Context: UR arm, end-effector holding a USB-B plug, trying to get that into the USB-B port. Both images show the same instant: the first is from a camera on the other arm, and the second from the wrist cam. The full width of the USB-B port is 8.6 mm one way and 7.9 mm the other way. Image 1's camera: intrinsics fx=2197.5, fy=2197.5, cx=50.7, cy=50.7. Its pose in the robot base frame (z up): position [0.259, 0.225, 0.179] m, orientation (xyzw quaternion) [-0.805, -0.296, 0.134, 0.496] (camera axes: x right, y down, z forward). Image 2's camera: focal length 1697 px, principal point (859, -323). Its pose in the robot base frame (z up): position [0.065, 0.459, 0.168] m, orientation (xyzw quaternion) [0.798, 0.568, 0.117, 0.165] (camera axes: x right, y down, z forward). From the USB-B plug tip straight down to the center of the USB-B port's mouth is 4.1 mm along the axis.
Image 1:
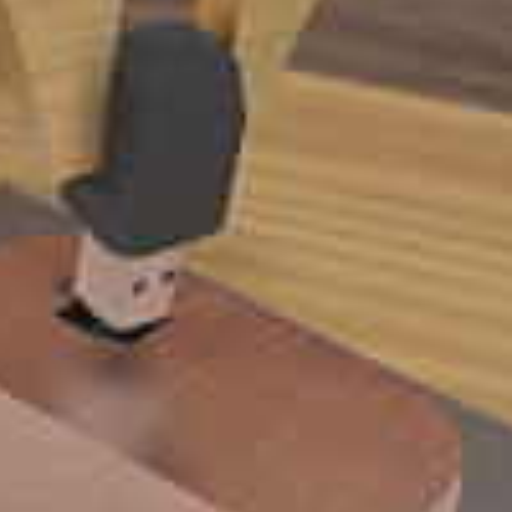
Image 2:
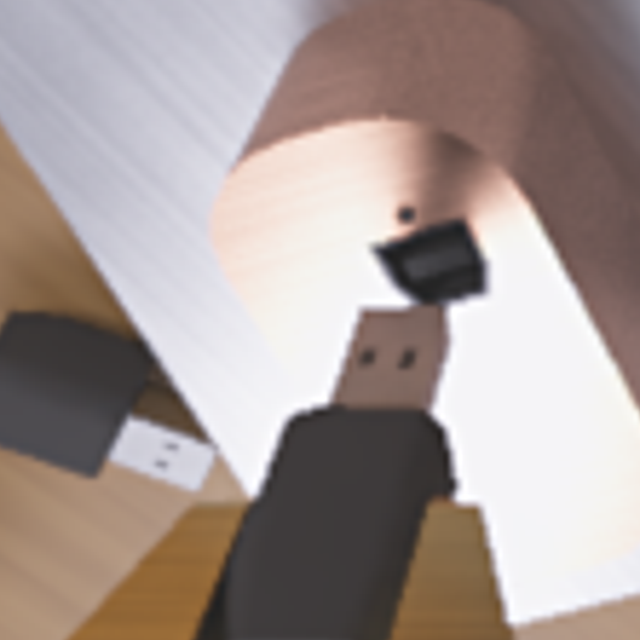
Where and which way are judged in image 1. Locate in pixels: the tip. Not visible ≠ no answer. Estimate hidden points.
(125, 302)

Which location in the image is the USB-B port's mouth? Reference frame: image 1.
(116, 313)

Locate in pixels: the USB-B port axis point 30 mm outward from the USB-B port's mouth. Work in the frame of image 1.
(144, 62)

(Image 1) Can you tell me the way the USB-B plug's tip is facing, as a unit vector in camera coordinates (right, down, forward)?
[-0.12, 0.81, 0.57]

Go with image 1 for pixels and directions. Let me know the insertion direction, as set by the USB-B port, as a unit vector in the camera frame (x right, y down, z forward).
[-0.08, 0.88, 0.47]

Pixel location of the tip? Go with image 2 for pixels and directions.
(410, 331)

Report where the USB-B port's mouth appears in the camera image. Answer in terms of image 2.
(436, 268)

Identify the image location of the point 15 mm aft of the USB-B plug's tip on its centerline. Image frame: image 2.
(363, 483)

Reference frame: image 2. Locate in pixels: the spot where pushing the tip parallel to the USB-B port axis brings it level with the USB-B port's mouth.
(421, 297)

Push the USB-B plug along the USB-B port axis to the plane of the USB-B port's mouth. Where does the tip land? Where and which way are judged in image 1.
(121, 335)

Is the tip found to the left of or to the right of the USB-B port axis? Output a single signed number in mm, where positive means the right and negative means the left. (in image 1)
1

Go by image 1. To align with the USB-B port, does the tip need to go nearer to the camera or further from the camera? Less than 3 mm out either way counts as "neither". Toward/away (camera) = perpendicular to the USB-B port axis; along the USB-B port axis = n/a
Further

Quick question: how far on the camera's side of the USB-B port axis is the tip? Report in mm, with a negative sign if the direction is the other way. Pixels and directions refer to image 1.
4

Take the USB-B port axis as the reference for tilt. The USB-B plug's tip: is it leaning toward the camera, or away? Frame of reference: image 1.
away

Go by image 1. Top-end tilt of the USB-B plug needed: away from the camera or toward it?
The top end needs tilting 6.3° away from the camera.

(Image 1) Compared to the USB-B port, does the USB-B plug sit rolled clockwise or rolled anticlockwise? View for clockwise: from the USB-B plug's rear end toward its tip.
Clockwise

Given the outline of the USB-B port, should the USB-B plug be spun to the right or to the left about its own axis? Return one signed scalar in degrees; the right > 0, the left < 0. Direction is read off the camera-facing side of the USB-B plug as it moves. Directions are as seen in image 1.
19.1
